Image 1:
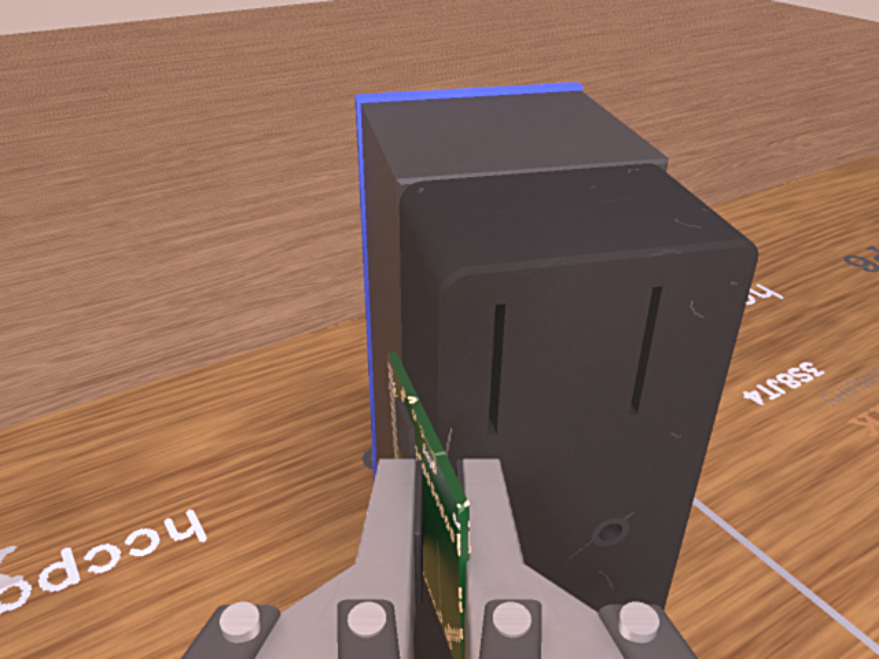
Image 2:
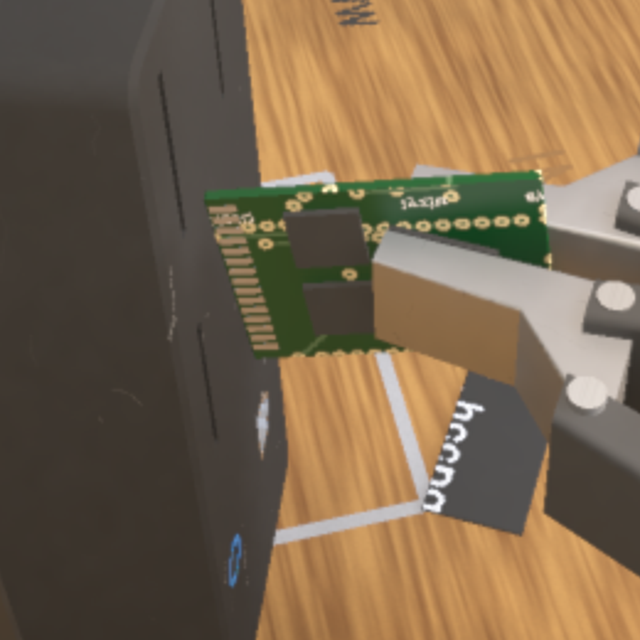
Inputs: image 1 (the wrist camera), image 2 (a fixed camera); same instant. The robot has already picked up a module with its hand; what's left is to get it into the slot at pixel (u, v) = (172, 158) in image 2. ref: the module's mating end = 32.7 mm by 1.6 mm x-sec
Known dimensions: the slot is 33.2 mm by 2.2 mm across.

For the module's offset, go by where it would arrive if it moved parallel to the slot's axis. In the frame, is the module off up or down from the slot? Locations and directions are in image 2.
down

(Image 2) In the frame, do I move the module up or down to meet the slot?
up

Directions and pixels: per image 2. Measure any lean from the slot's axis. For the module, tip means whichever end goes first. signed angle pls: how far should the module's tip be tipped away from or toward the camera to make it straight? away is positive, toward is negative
-4°

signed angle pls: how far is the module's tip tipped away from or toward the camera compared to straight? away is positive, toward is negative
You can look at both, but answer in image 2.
+4°

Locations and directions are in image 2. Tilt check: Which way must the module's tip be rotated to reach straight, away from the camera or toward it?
The tip must be rotated 4° toward the camera.

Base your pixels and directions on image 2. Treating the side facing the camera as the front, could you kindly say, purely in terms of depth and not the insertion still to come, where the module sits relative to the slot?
In front of it

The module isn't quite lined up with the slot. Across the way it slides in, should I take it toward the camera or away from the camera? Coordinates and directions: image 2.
away

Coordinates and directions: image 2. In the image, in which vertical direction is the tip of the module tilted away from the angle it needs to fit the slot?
Down

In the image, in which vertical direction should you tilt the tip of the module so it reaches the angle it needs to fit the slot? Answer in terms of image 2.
Up
